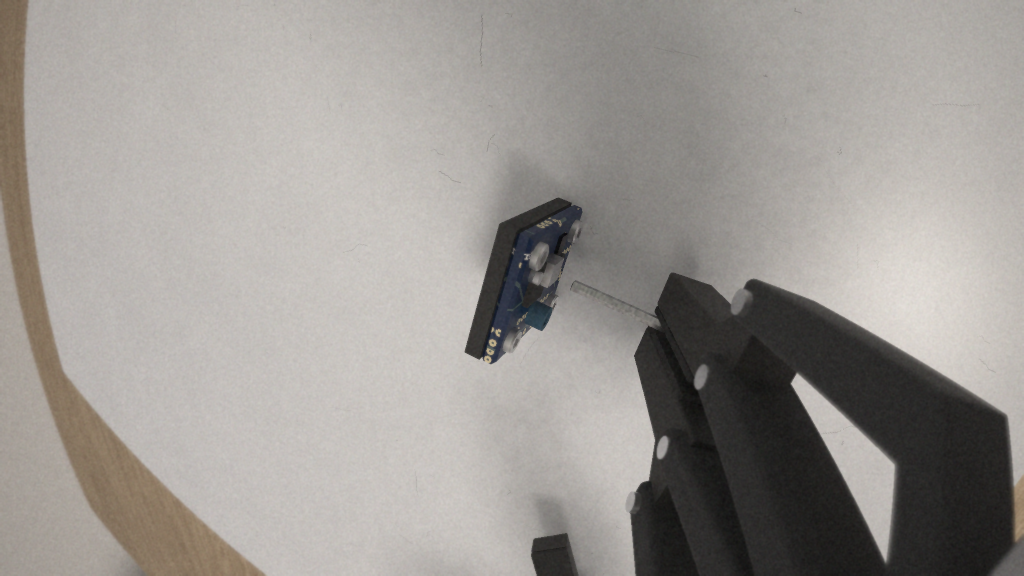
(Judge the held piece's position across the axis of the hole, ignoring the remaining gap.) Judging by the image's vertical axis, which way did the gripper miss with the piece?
Up
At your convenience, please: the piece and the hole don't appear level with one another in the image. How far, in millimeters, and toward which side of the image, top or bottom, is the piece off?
Toward the top, 10.9 mm
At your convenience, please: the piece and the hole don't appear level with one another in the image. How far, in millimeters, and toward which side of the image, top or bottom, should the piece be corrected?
Toward the bottom, 10.9 mm
